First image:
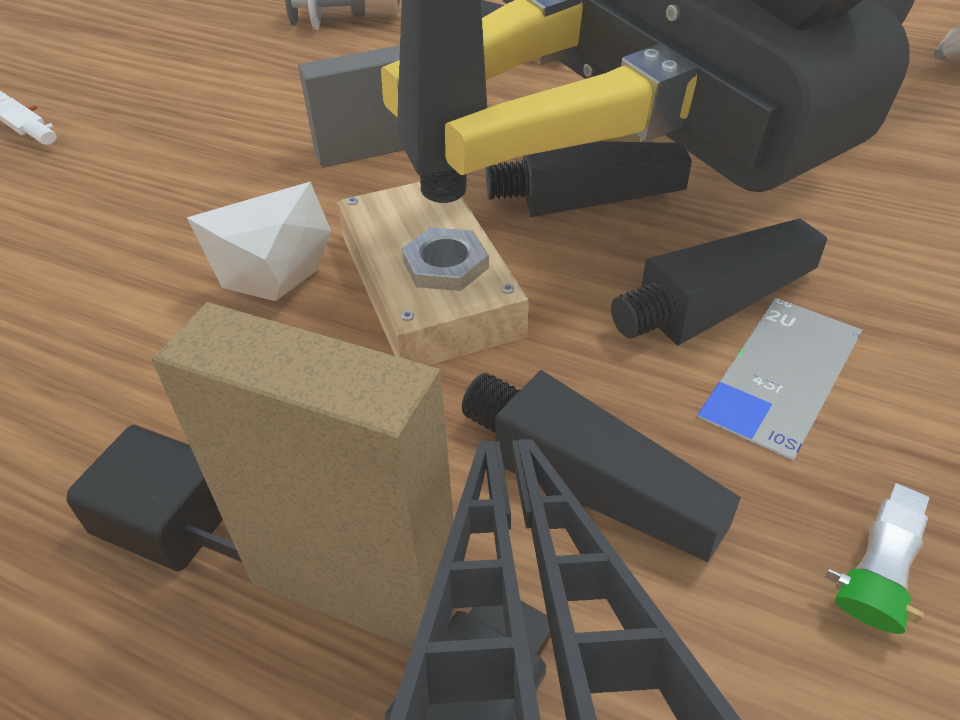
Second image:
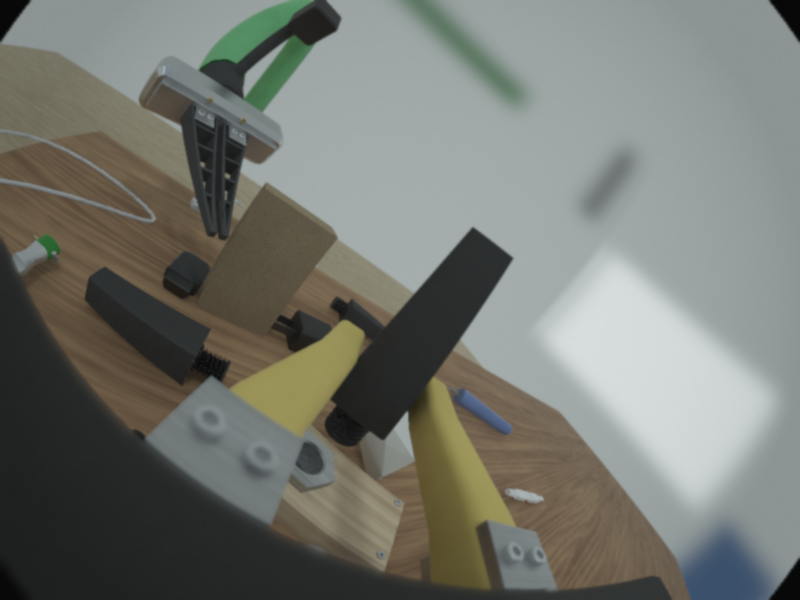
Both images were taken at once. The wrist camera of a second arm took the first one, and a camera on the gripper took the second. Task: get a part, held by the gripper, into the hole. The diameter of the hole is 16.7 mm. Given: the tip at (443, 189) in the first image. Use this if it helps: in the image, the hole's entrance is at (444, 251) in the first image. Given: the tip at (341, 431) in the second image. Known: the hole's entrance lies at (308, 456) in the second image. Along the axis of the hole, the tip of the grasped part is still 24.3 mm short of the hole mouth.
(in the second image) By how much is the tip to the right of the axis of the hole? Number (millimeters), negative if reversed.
1.7
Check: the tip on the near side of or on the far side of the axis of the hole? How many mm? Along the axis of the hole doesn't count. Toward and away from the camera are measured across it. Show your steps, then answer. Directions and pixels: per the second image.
The second image: tip at (341, 431), hole at (308, 456)
The first image: tip at (443, 189), hole at (444, 251)
Let g be the gap along the axis, d the offset away from the second image's camera, and s the offset to the right in the second image
s ≈ 1.7 mm
In the second image it looks 16.2 mm out along the axis: 0.71 g + 0.71 d - 0.01 s = 16.2
In the first image it looks 1.0 mm across the axis (right is positive): -0.98 d - 0.2 s = 1.0
Solving: g = 24.2 mm, d = -1.4 mm
Final answer: 1.4 mm to the near side
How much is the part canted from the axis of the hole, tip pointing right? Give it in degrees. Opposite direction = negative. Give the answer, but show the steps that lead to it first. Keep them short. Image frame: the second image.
Tip at (341, 431)
50 mm back along its center line: (422, 333)
If it were straight, that would be at (433, 342)
The difference has a component of 13.7 px left
At about 3.13 px/mm, that's 13.7 / 3.13 = 4.4 mm
Its back end leans asin(4.4 / 50) = 5° that way, so its tip points right
Final answer: 5
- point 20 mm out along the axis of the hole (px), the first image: (441, 203)
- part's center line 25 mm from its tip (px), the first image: (442, 124)
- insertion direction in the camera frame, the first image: [0.03, 0.70, 0.71]
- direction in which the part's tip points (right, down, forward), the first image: [-0.03, 0.65, 0.76]
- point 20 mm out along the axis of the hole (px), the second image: (333, 432)
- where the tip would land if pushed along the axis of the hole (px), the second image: (309, 460)
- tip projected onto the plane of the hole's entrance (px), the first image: (447, 247)
